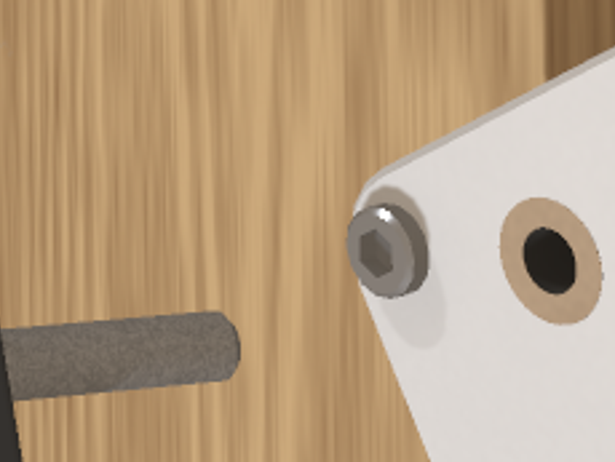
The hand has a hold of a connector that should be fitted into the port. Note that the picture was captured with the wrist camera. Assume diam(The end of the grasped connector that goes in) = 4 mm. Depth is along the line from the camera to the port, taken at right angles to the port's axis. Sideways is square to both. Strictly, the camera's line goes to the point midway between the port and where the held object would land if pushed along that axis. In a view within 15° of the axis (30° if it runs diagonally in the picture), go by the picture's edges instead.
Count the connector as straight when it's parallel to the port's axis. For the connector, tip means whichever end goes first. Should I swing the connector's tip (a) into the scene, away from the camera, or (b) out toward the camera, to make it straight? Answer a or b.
a

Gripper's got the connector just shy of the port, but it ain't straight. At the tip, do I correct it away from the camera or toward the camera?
Away

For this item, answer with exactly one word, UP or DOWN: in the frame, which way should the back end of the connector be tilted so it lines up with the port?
DOWN
